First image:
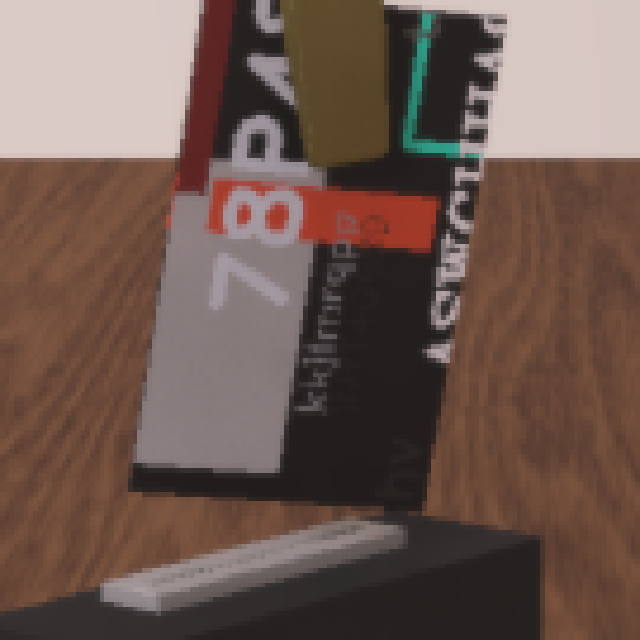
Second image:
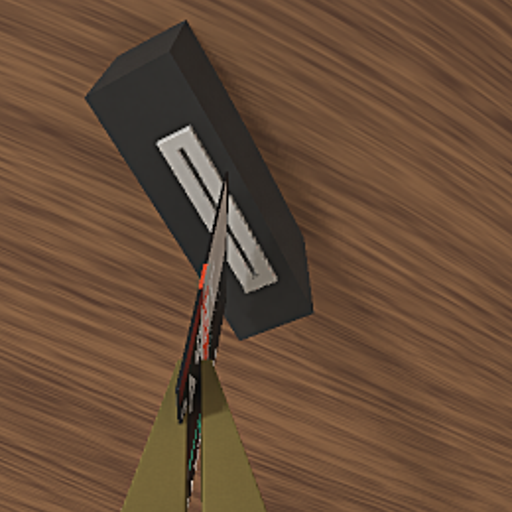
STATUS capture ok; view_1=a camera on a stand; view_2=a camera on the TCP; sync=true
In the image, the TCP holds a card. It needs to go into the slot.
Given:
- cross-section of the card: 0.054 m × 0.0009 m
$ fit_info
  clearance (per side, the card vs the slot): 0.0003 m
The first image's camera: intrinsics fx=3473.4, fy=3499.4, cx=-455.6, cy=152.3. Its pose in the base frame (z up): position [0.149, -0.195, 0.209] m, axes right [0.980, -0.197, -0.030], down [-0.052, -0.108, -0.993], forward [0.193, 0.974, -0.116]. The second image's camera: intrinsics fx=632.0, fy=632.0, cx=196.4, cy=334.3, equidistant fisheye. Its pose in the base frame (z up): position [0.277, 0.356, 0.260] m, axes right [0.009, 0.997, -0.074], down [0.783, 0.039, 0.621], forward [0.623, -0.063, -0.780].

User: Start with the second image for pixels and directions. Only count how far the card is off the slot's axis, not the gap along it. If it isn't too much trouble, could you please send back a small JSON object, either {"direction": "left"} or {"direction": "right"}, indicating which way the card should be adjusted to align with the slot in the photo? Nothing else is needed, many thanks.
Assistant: {"direction": "left"}
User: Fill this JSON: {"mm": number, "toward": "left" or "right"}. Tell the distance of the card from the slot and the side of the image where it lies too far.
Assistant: {"mm": 2.6, "toward": "right"}
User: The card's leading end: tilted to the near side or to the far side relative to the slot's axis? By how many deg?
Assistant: 8 degrees to the near side
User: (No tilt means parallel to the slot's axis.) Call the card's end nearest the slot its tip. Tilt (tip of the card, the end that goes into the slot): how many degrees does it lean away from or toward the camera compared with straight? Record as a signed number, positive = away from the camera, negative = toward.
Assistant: -8°
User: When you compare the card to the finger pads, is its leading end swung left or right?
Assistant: right
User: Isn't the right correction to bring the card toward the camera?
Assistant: Yes
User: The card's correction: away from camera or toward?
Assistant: Toward the camera.
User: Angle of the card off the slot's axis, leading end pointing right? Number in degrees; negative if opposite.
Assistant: 4
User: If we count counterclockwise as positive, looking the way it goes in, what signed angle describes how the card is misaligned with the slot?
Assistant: -28°
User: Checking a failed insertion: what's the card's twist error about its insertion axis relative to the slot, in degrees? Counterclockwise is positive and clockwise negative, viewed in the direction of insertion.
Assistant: -28°
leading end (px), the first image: (276, 502)
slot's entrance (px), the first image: (257, 554)
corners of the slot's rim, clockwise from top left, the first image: (151, 580), (351, 527), (358, 529), (158, 582)
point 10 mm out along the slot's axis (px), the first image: (257, 496)
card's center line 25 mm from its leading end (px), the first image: (299, 359)
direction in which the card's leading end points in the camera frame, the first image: [-0.12, 0.98, 0.17]
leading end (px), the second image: (226, 239)
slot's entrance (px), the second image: (220, 216)
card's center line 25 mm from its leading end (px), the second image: (216, 289)
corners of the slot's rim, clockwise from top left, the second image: (180, 153), (184, 151), (256, 274), (252, 275)
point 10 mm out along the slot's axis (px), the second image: (219, 230)
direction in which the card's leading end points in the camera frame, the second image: [0.15, -0.72, 0.68]
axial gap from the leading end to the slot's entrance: 8.2 mm
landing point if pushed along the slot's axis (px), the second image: (227, 227)
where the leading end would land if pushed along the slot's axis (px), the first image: (276, 549)
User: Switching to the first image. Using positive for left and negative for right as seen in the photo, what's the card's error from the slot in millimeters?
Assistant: -3.2 mm
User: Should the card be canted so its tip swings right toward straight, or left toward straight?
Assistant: Right
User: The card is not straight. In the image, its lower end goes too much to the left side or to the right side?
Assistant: left
